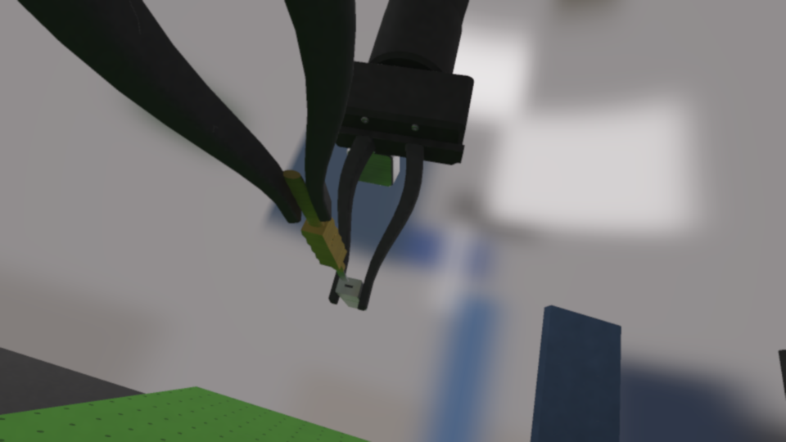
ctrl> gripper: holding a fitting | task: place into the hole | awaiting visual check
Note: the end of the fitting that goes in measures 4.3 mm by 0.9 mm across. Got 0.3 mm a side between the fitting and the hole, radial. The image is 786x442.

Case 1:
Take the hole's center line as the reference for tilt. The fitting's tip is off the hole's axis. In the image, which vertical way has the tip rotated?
Down

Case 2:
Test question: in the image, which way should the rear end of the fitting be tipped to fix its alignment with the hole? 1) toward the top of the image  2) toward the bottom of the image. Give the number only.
2

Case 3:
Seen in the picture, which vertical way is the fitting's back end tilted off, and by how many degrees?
Up, 6°
